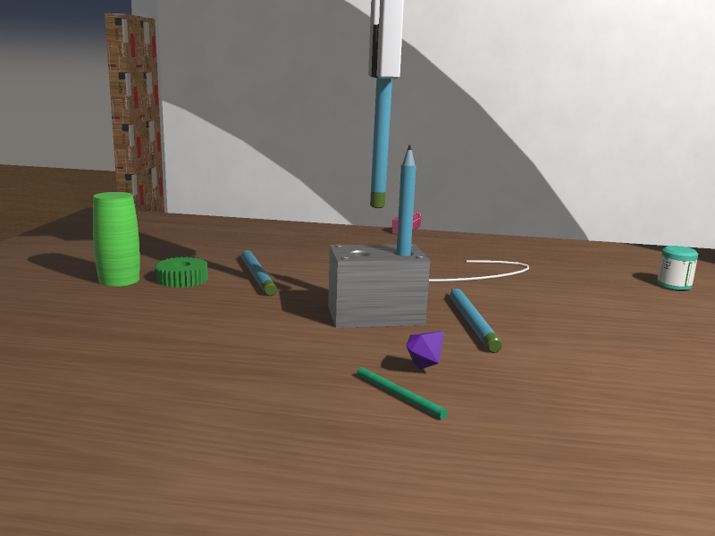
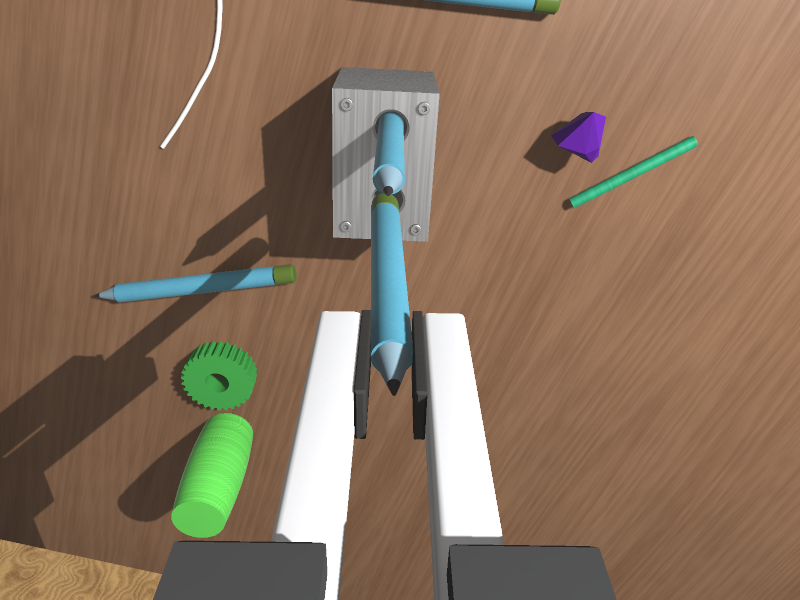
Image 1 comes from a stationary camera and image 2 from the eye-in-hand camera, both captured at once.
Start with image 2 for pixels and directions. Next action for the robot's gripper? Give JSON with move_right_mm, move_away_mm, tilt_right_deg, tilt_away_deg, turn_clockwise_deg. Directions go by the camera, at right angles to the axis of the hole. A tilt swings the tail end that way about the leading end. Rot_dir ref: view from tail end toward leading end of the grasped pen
{"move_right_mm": 1.1, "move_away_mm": 10.4, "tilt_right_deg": -2, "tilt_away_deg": 0, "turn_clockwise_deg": 0}
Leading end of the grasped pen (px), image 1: (377, 206)
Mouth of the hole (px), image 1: (360, 253)
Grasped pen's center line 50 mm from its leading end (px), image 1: (381, 129)
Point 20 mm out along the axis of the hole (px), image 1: (361, 224)
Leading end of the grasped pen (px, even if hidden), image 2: (384, 204)
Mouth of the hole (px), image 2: (387, 200)
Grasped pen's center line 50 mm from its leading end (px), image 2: (388, 269)
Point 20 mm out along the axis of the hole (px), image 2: (387, 219)
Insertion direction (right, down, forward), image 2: [0.00, -0.50, 0.86]
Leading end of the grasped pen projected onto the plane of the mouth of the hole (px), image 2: (386, 175)
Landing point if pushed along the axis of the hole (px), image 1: (375, 252)

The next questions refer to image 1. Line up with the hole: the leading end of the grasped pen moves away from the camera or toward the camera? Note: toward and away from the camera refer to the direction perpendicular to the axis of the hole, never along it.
Toward

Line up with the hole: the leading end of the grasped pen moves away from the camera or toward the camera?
Toward

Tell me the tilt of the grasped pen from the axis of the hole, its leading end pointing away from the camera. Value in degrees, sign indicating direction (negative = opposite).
2
